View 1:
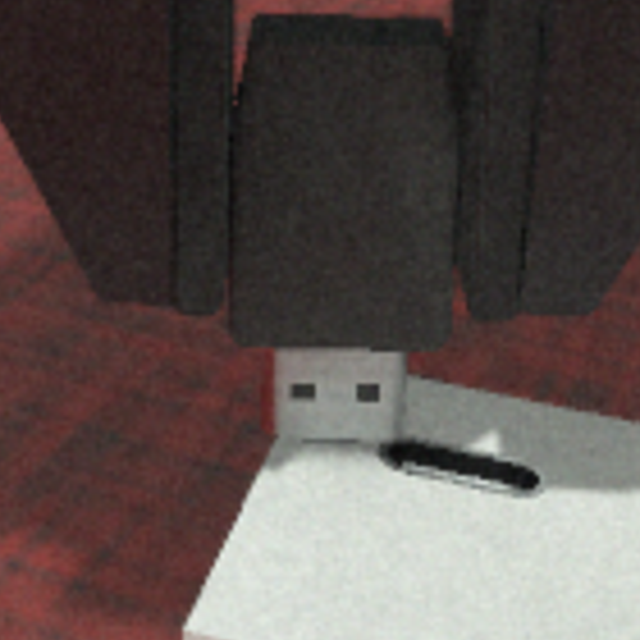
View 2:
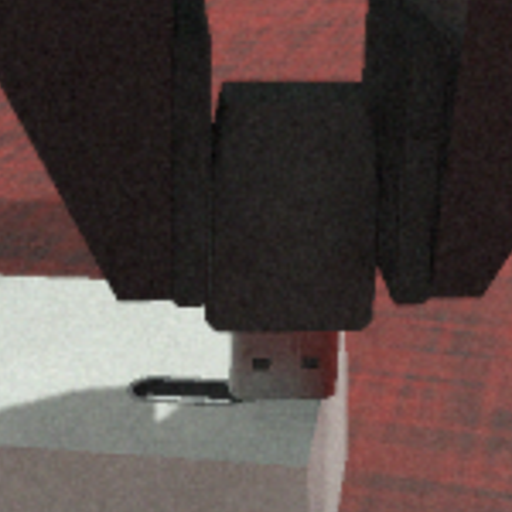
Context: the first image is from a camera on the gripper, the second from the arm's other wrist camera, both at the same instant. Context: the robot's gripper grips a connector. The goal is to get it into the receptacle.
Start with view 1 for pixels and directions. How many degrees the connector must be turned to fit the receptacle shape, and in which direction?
14° clockwise

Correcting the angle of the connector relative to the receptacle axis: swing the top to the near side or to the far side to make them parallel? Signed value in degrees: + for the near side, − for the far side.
0

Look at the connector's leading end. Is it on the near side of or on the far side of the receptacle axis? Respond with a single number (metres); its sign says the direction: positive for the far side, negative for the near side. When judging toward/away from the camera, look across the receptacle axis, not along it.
0.0009
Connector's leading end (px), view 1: (332, 431)
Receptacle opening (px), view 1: (462, 466)
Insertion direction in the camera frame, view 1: [-0.08, 0.92, 0.38]
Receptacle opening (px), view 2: (187, 391)
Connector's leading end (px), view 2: (282, 392)
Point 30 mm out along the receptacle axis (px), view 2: (160, 15)
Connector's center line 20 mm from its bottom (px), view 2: (292, 148)
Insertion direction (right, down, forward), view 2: [0.05, 0.93, 0.36]
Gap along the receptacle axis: 0.0004 m
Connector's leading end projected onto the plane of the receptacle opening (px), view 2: (282, 397)
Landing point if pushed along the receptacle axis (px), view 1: (331, 437)

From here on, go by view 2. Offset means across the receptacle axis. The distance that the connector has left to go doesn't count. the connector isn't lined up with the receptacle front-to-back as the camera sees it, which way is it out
forward, toward the camera

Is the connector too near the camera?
Yes
